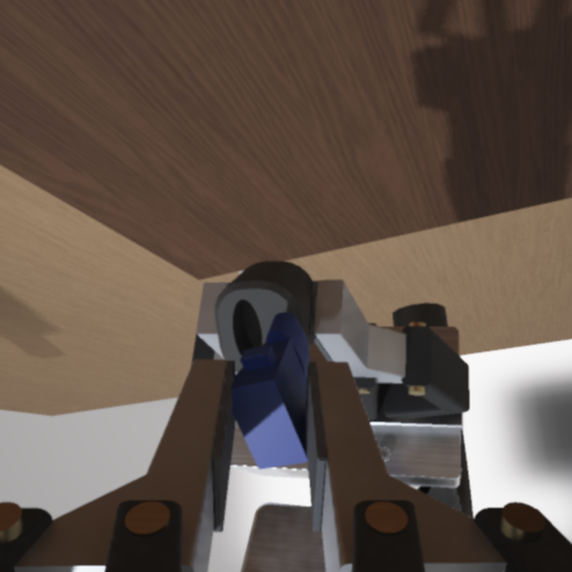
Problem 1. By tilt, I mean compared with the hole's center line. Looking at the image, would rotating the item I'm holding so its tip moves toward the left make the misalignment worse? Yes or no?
Yes
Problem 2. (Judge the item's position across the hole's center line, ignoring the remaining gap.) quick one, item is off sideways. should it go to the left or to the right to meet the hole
to the left
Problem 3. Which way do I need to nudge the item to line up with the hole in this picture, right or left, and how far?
Left, 11 mm
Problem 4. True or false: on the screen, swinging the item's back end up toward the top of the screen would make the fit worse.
False
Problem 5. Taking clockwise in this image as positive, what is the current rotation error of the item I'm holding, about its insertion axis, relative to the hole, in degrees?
-12°
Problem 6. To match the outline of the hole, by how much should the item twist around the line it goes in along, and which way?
Clockwise, 12°.
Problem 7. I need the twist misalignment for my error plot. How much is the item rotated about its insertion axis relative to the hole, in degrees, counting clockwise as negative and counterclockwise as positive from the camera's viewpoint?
12°
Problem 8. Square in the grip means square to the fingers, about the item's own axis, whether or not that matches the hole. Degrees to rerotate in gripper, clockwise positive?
+21°
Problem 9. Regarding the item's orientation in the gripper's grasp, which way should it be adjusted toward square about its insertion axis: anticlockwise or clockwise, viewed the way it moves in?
Clockwise
